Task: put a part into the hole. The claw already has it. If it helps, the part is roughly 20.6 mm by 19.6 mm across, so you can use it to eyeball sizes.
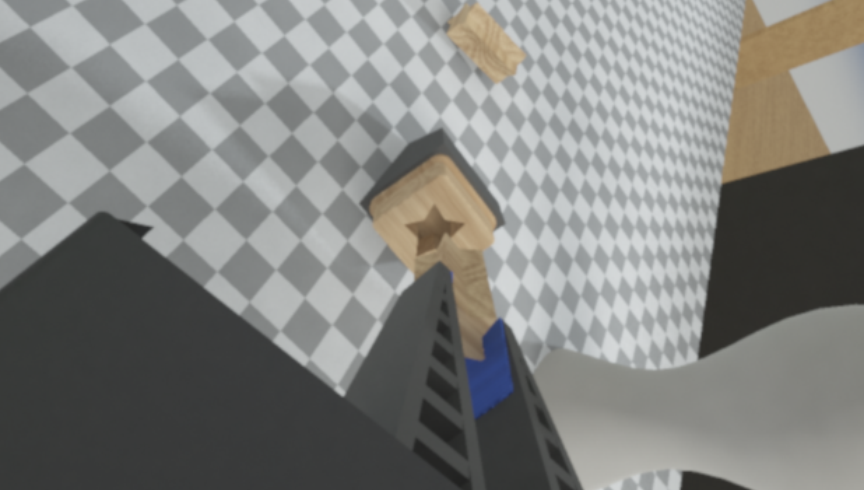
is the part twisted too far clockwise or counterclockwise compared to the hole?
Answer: counterclockwise
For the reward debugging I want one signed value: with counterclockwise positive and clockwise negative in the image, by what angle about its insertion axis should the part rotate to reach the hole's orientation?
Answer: -6.8°
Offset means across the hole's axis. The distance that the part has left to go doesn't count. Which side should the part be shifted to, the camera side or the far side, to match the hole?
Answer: The far side, 2.4 mm.
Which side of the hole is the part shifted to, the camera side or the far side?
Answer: The camera side, 2.4 mm.
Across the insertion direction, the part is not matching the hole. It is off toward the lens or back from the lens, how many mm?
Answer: Toward the lens, 2.4 mm.
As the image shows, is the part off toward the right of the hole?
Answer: Yes
